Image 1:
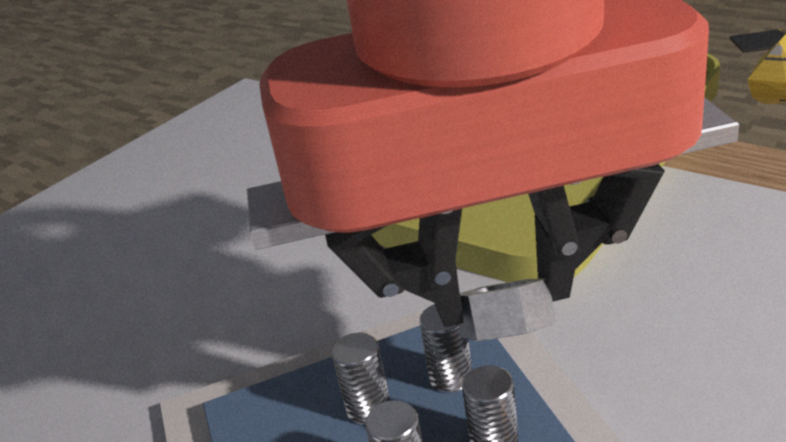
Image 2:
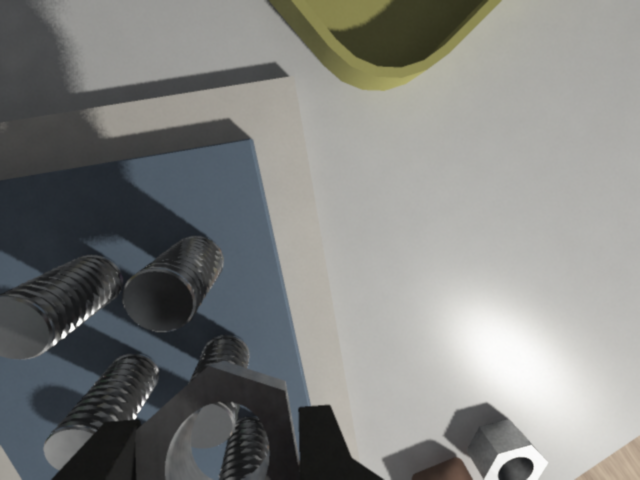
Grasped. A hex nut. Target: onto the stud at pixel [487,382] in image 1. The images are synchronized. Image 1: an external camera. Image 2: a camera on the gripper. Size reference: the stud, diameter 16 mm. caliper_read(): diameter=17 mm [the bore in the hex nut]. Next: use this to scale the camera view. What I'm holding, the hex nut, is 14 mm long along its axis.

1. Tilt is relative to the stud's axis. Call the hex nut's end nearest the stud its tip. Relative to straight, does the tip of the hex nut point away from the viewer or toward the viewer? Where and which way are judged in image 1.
toward
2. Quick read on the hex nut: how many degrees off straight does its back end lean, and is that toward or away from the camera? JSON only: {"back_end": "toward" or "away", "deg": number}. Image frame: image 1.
{"back_end": "away", "deg": 34}
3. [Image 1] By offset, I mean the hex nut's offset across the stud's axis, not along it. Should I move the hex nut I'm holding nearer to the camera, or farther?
I should move it nearer.
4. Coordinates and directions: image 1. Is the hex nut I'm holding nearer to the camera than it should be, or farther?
It's farther than it should be.
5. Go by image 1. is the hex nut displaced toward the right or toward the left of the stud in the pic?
toward the right
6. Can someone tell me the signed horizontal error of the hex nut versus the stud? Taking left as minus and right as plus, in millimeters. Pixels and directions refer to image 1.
+7.8 mm
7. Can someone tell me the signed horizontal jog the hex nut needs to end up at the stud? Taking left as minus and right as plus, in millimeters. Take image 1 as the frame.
-7.8 mm
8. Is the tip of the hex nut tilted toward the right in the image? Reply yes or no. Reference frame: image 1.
yes
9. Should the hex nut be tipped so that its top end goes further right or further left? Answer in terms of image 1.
right
